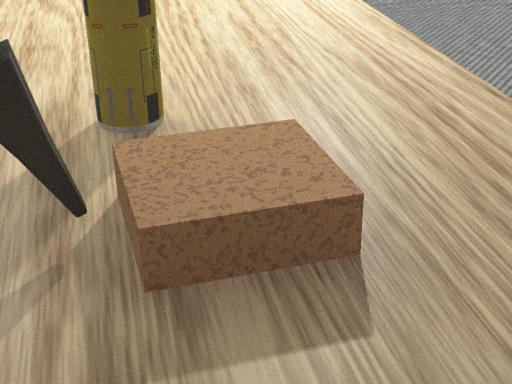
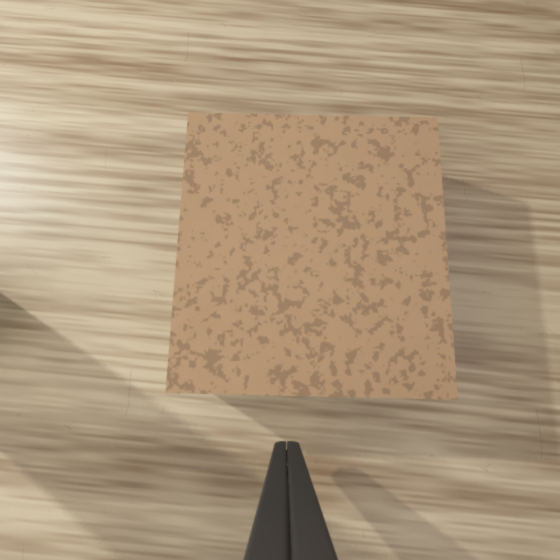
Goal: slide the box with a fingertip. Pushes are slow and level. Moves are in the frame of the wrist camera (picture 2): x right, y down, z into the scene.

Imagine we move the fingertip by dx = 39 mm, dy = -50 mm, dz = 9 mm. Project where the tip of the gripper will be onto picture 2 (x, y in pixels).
(371, 327)

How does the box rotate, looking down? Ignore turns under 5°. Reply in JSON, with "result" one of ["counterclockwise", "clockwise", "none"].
{"result": "counterclockwise"}

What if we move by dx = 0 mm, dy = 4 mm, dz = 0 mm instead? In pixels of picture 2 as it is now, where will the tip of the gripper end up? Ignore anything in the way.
(286, 455)
